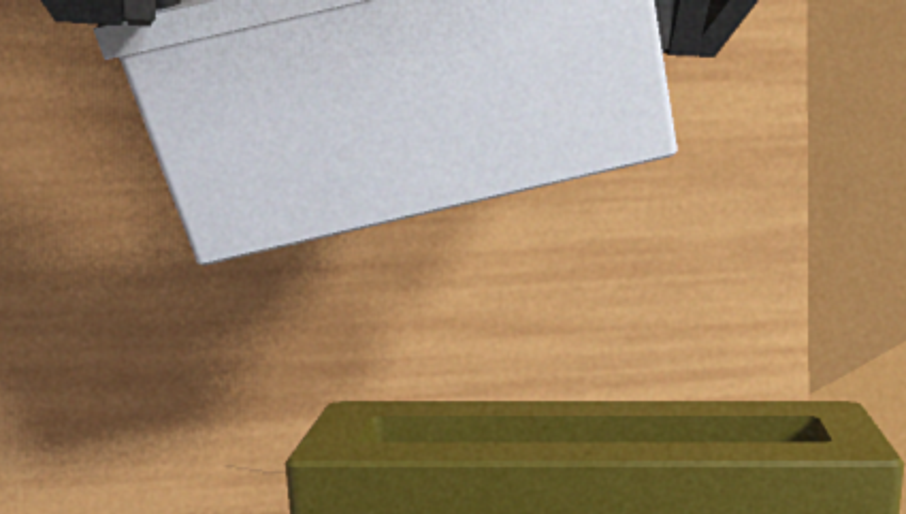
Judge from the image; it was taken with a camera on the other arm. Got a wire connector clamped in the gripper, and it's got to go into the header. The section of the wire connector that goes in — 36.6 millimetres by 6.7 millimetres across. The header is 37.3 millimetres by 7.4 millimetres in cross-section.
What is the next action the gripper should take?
Swing the wire connector's back end 11.5° to the right and 9.7° away from the viewer, pivoting on its leading end. Turn it 7.0° clockwise, as seen from its back end. Shift the wire connector 0.012 m to the right and 0.002 m toward the viewer. Then slide it straight in.

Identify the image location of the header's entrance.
[594, 428]

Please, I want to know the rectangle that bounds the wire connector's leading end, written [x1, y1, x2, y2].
[197, 135, 679, 268]

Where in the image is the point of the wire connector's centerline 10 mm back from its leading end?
[402, 65]

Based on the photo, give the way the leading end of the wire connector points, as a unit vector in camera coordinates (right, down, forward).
[0.19, 0.84, 0.51]

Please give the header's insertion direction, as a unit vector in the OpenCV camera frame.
[0.00, 0.93, 0.36]

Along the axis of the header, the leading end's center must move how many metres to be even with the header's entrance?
0.018 m

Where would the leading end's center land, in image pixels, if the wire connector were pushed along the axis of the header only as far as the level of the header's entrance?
[448, 424]

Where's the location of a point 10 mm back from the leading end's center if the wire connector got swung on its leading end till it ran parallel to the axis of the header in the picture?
[431, 59]
